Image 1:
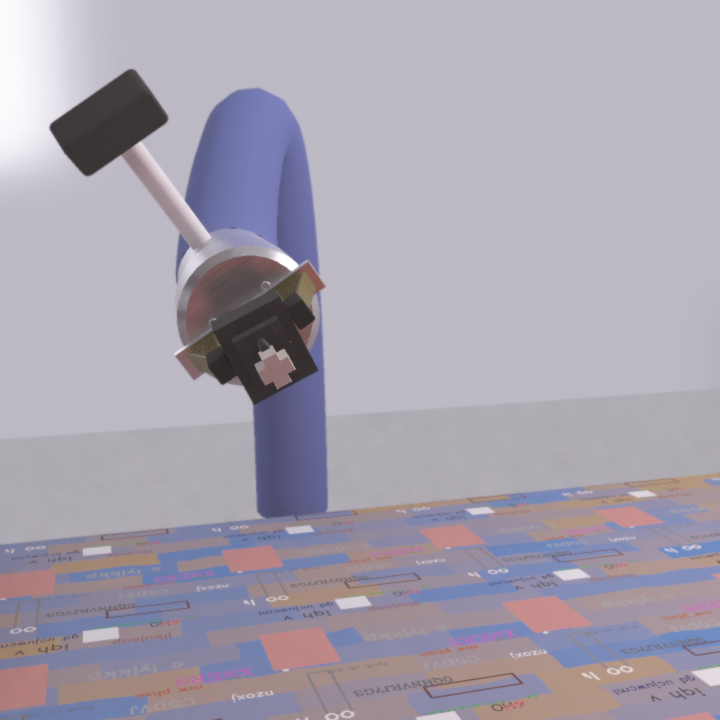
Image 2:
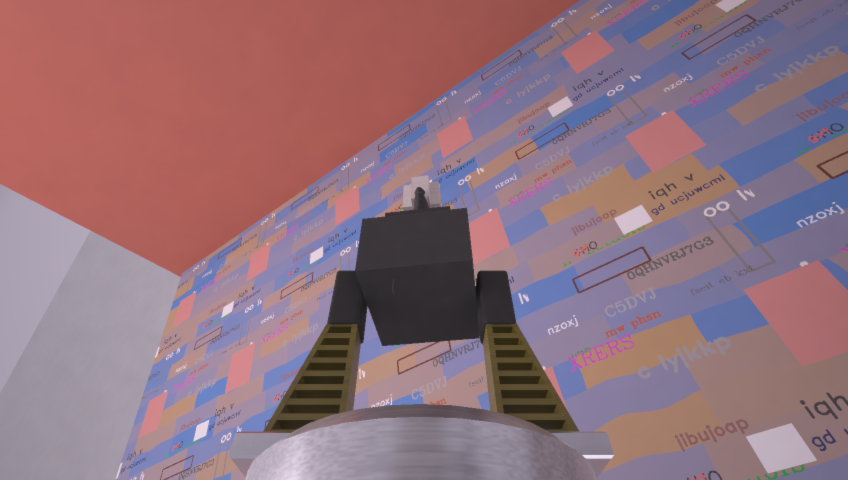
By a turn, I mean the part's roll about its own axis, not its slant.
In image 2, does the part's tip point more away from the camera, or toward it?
Away
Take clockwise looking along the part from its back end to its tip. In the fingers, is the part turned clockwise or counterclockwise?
Counterclockwise
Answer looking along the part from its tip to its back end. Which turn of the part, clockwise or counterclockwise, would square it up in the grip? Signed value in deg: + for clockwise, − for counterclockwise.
-8
